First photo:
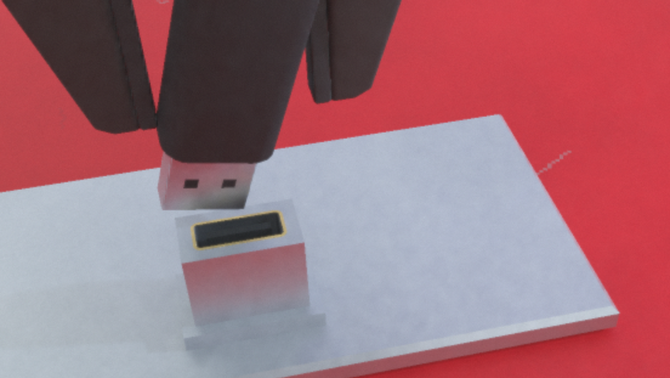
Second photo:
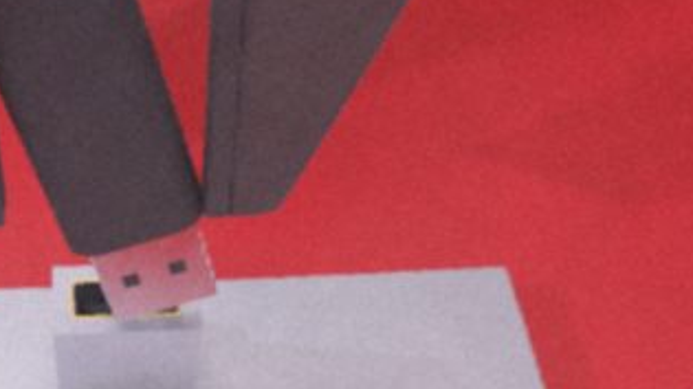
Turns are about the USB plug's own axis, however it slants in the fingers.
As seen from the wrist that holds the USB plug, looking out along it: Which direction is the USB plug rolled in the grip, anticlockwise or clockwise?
Anticlockwise
